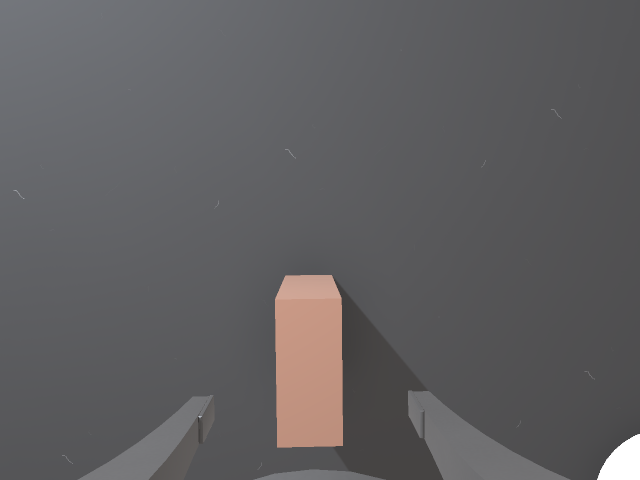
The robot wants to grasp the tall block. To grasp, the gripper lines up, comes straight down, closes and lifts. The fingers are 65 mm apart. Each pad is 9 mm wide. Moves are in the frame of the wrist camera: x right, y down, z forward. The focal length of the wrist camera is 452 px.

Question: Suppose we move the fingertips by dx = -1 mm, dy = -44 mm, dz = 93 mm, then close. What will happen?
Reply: The fingers miss it, and close on air.

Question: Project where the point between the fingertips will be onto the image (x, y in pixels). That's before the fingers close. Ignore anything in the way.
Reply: [313, 261]

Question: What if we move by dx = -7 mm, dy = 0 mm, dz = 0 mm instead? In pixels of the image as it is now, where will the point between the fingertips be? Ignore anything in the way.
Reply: [290, 404]

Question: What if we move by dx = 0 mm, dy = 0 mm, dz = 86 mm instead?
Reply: [314, 345]

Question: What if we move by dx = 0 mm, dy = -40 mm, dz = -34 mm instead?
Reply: [309, 298]

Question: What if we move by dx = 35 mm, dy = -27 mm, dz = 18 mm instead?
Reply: [406, 315]

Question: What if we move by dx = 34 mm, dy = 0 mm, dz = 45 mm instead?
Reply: [392, 367]

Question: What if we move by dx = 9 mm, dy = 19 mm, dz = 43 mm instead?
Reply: [334, 412]

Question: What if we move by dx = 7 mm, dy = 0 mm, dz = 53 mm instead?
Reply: [329, 362]

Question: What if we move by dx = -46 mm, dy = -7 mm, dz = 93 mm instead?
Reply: [230, 329]
